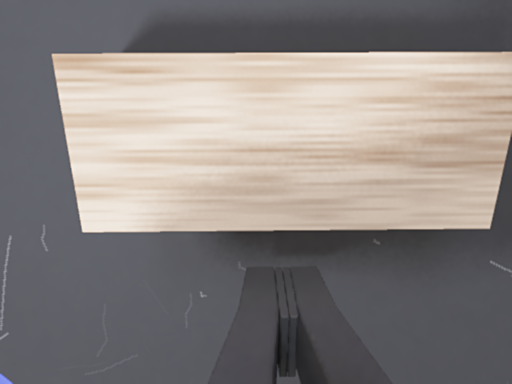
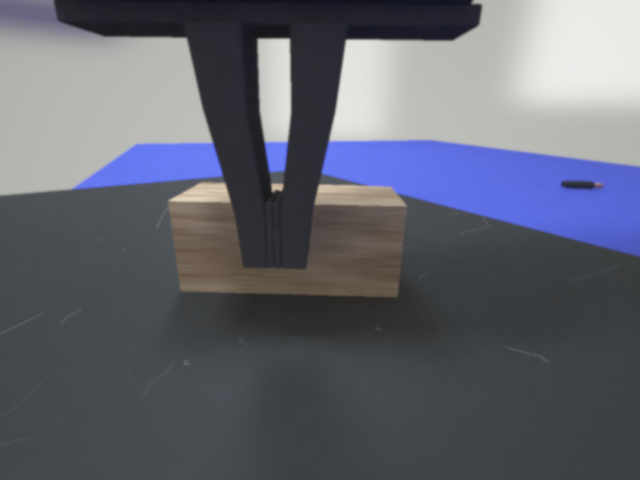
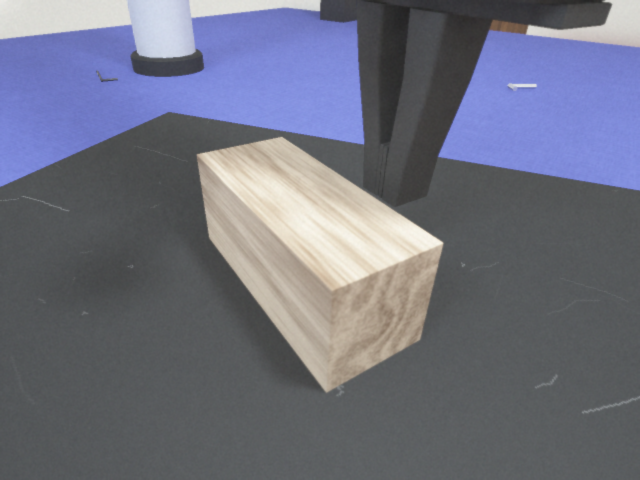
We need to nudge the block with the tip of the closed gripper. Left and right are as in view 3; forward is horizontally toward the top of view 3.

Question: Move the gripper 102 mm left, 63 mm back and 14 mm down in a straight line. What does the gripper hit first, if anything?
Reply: The block
